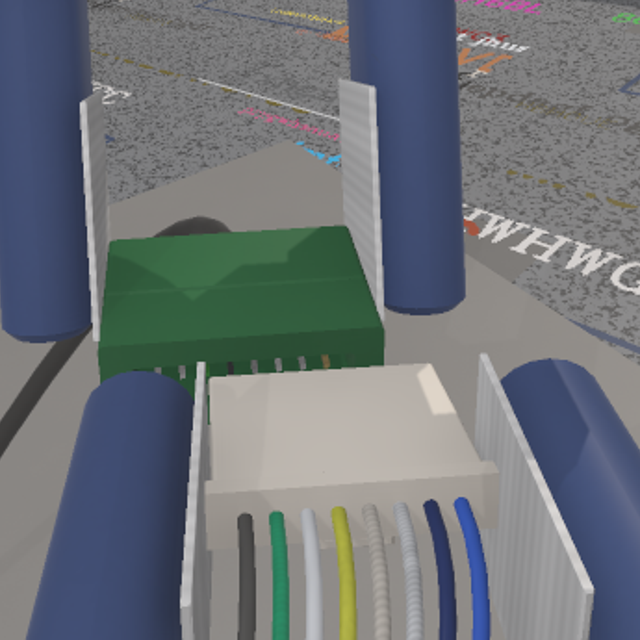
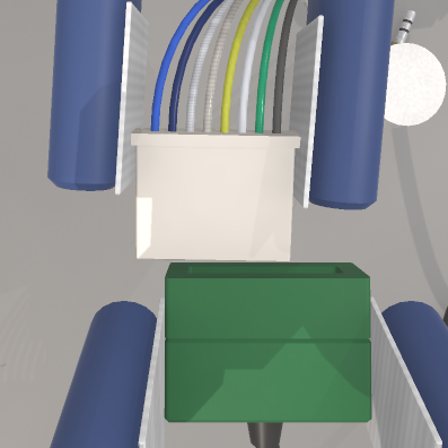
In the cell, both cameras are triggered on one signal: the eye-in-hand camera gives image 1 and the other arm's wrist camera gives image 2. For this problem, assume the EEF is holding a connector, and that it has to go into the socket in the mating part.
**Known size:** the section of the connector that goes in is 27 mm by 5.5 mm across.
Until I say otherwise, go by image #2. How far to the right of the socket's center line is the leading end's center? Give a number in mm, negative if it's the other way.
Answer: -9

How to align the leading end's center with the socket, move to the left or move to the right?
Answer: right

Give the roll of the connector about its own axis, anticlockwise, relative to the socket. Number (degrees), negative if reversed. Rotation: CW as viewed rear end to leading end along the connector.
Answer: 0

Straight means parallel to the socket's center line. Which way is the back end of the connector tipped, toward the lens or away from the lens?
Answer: Toward the lens

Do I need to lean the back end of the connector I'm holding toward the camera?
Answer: No.

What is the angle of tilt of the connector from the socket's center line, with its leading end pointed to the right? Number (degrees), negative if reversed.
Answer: -2

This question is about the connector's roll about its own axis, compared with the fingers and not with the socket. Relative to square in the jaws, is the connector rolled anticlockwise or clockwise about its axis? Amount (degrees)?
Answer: 1 deg anticlockwise
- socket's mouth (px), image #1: [244, 380]
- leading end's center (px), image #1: [321, 389]
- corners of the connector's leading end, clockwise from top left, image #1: [208, 376], [431, 361], [431, 403], [210, 417]
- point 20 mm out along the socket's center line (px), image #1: [259, 514]
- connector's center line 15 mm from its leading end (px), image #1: [341, 464]
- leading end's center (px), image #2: [213, 255]
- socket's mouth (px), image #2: [264, 269]
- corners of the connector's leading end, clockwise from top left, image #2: [140, 248], [286, 250], [290, 262], [135, 260]
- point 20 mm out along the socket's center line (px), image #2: [263, 157]
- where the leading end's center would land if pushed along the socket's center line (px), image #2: [213, 269]
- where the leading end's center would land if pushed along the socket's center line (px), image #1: [318, 375]

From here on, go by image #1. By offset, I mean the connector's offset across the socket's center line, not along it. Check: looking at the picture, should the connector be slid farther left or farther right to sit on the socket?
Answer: Farther left

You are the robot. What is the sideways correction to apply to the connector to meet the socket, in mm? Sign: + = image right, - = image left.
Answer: -9 mm
